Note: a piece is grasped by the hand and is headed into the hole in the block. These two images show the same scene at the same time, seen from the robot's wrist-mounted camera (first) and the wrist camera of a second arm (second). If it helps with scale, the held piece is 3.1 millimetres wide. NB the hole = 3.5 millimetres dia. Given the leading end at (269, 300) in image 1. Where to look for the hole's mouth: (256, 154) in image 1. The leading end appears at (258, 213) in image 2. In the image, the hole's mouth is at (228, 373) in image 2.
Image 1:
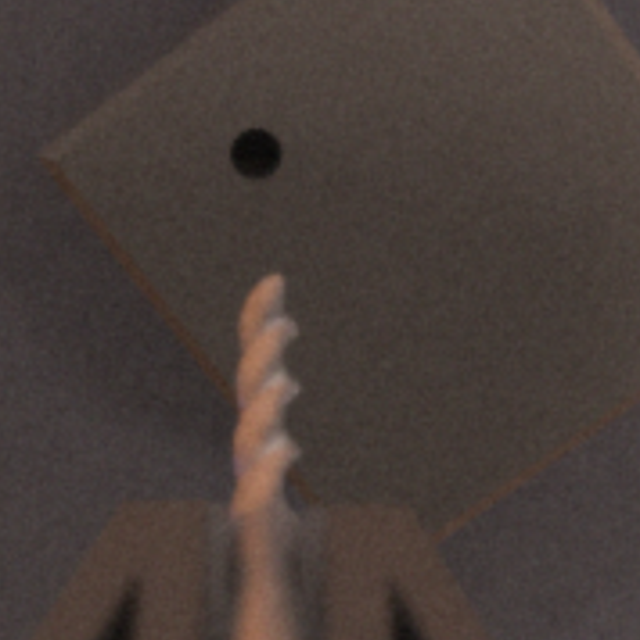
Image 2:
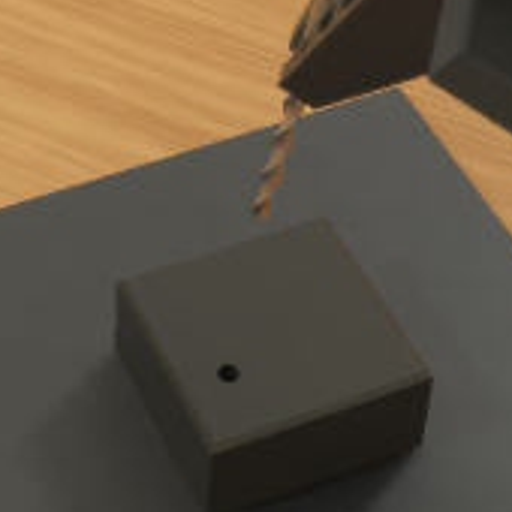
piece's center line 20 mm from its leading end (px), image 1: (266, 453)
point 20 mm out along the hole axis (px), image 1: (250, 203)
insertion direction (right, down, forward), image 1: [0.02, -0.28, 0.96]
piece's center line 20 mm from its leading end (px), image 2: (288, 121)
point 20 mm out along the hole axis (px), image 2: (234, 290)
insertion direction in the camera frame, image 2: [0.03, 0.76, 0.64]
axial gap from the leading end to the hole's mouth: 3.6 cm
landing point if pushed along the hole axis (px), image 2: (245, 370)
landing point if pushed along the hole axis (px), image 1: (275, 190)

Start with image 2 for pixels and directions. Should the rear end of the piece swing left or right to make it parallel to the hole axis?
left

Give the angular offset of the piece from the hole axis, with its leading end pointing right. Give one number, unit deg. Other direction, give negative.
-9

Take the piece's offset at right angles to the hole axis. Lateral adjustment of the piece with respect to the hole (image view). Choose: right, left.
Left

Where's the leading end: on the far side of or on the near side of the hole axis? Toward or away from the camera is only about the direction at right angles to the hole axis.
far side

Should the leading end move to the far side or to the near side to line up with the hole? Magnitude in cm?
0.1 cm to the near side

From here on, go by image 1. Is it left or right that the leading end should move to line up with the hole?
left
